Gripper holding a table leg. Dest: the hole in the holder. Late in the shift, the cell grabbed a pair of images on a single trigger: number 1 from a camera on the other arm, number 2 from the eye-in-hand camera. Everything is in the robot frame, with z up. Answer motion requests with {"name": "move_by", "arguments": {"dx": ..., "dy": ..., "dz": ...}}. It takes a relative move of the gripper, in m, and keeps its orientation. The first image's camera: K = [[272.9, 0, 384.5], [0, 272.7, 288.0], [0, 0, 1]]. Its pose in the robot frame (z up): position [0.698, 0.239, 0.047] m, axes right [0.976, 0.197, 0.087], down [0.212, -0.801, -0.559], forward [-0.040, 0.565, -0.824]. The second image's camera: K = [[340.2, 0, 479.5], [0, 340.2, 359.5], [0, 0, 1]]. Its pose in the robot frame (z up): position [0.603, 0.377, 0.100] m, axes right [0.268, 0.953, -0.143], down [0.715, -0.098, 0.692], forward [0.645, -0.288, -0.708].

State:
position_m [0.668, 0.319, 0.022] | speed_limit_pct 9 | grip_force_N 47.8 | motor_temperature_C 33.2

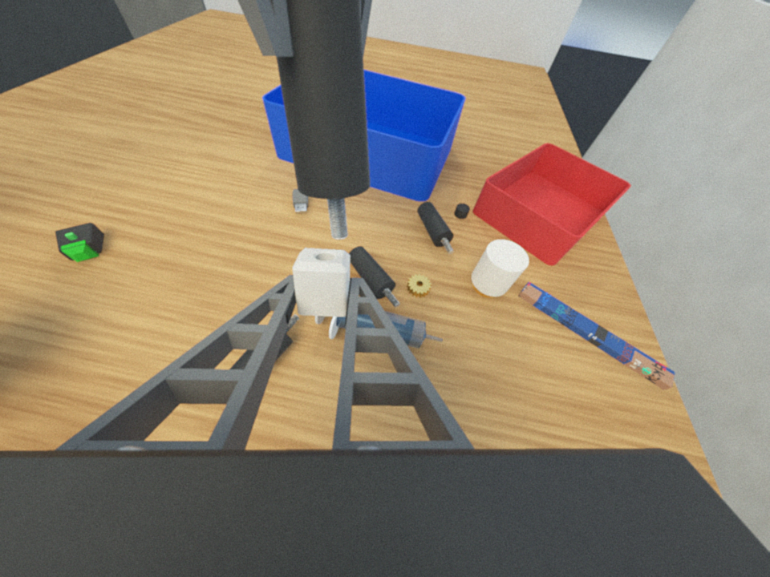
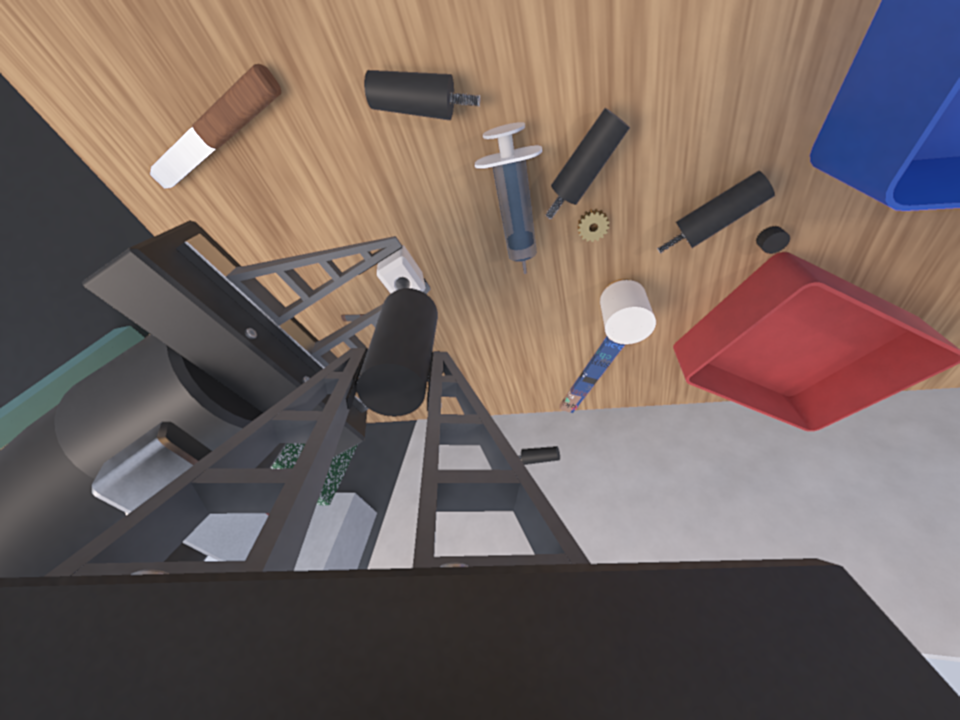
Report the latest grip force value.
47.8 N
